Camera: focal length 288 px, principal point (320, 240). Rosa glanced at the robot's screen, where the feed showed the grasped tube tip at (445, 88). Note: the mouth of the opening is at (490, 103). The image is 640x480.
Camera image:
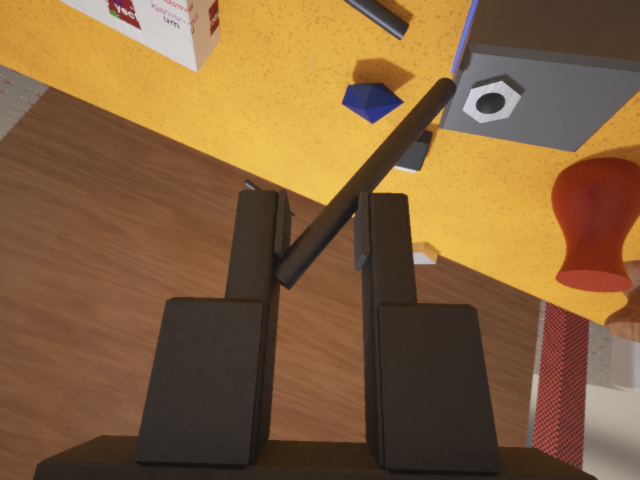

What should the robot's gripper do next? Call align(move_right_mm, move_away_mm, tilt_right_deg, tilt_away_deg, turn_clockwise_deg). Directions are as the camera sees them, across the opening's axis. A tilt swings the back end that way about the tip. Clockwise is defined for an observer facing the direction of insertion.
align(14.2, 8.3, 18, 5, 0)
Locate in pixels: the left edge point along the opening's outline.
(475, 103)
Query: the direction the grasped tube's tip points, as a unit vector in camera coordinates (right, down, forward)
[0.63, -0.73, 0.27]
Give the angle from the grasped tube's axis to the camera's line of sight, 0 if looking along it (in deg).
40 degrees
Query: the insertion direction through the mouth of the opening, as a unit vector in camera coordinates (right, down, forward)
[0.35, -0.88, 0.32]
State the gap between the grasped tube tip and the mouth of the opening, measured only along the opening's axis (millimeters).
3.9 mm
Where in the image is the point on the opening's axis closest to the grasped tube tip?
(488, 112)
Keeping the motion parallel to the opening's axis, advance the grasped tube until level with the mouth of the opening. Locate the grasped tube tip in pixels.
(448, 79)
